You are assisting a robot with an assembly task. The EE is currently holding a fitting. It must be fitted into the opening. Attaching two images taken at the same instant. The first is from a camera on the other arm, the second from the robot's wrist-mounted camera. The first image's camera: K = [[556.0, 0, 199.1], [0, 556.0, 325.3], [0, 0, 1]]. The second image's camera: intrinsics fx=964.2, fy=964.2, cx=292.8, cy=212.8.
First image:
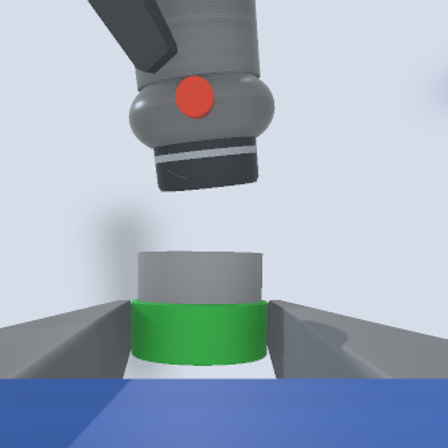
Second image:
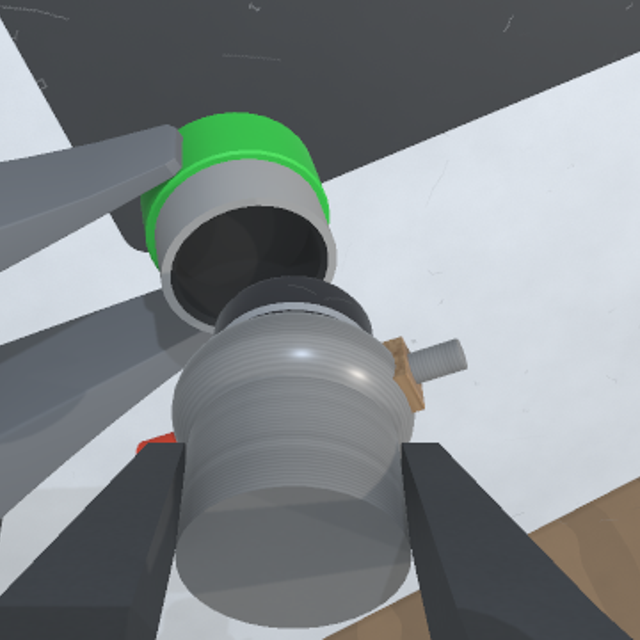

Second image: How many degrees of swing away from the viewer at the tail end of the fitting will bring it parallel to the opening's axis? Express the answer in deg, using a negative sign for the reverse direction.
3
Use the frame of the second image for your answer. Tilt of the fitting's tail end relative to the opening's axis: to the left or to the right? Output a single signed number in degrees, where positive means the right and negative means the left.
-11
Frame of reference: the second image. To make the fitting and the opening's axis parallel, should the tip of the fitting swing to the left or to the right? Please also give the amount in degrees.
left, 11 deg
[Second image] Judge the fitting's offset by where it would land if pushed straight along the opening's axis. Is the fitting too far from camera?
Yes
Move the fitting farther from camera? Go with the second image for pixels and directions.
No
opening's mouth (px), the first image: (200, 253)
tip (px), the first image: (208, 186)
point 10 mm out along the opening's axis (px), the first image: (200, 209)
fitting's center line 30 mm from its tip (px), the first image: (195, 48)
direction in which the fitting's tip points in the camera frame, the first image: [0.10, 0.96, 0.27]
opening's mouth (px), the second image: (250, 270)
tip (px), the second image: (293, 333)
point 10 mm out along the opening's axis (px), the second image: (261, 311)
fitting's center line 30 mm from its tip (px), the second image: (293, 496)
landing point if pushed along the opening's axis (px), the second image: (273, 268)
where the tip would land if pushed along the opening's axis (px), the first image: (207, 253)
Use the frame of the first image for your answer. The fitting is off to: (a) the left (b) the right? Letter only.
b
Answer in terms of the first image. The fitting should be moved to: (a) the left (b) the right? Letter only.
a
